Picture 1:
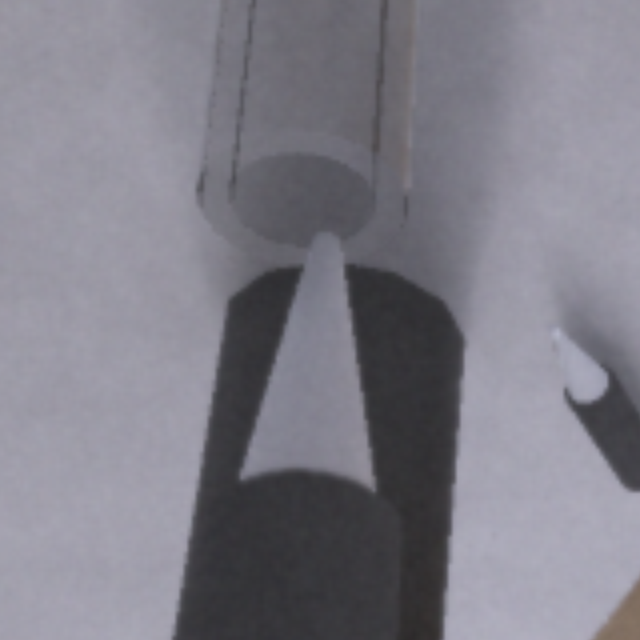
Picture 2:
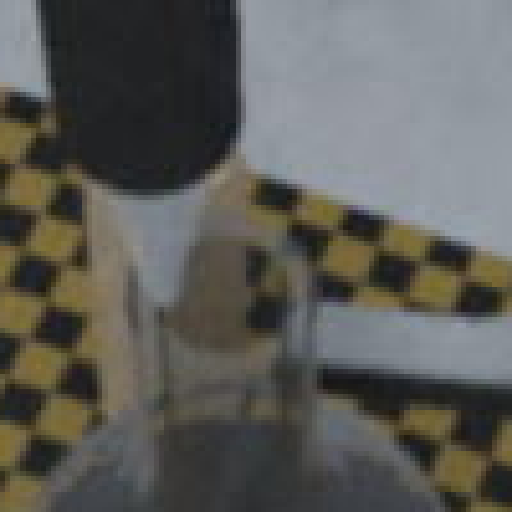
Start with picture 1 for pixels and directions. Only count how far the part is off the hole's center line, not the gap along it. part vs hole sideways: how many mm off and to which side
2.0 mm, right

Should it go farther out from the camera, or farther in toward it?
Farther in toward the camera, 4.3 mm.
